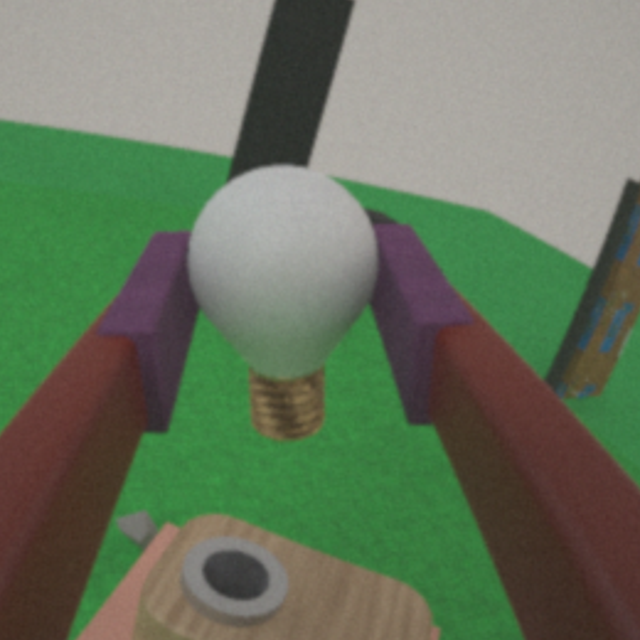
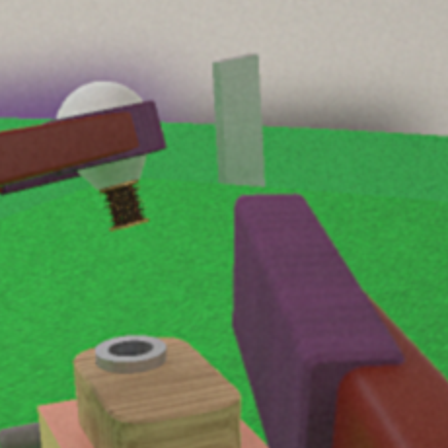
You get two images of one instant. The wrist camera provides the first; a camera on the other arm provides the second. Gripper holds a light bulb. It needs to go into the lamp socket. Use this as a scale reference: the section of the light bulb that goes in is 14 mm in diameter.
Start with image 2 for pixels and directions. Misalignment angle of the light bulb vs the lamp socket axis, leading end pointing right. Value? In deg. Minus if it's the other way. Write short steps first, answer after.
Leading end at (129, 226)
30 mm back along its center line: (105, 136)
If it were straight, that would be at (123, 134)
The difference has a component of 17.8 px left
At about 3.15 px/mm, that's 17.8 / 3.15 = 5.7 mm
Its tail end leans asin(5.7 / 30) = 11° that way, so its leading end points right
Answer: 11
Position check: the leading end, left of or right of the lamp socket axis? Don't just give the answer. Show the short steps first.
Leading end at (129, 226), lamp socket at (130, 348)
Gap along the axis ≈ 41.0 mm
Pushed straight in, it lands at (138, 346)
Its miss has a component of 7.6 px right
Scale that way ≈ 3.02 px/mm
Offset = 7.6 / 3.02 = 2.5 mm
Answer: Right
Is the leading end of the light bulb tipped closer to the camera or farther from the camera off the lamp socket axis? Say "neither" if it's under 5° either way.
Closer
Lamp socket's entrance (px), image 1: (236, 574)
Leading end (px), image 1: (288, 421)
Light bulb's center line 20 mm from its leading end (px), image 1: (285, 326)
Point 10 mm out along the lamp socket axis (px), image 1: (247, 544)
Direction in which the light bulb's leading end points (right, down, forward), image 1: [0.04, 0.93, 0.37]
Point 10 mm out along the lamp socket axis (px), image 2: (128, 319)
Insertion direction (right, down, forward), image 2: [0.08, 0.96, 0.28]
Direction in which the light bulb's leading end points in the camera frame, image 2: [0.26, 0.96, 0.04]
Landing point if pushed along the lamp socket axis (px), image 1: (237, 565)
